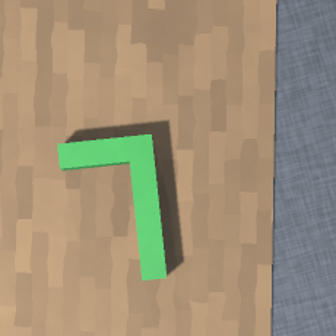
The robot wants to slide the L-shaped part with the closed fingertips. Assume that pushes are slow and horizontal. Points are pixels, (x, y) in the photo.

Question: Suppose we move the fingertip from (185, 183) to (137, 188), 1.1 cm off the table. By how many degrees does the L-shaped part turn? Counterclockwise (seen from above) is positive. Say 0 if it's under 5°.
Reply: 0
